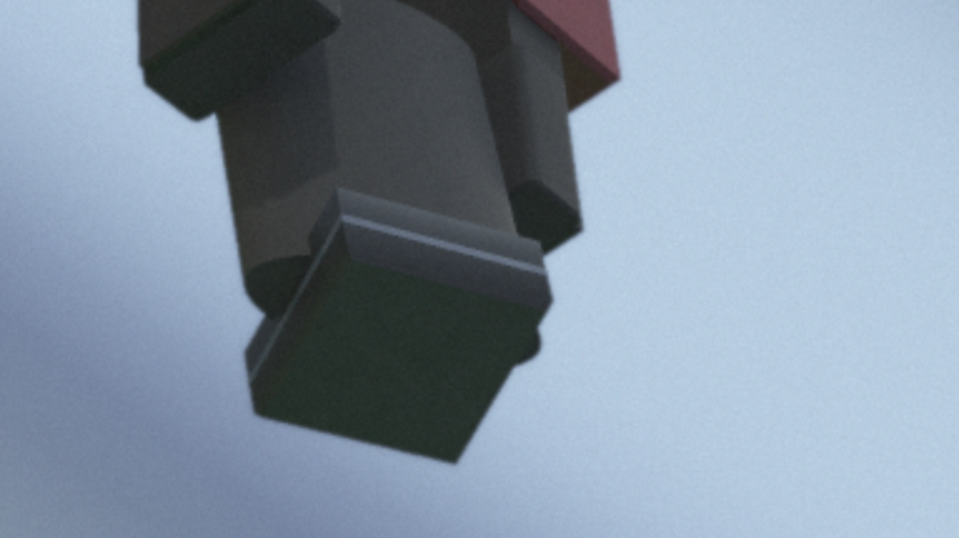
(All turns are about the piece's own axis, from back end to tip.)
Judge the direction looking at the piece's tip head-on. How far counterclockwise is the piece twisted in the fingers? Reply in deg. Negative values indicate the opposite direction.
+24
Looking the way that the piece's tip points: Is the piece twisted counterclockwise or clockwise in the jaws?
clockwise
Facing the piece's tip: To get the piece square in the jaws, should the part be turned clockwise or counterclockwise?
clockwise
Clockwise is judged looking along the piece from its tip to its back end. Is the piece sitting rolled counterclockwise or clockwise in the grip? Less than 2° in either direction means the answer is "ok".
counterclockwise
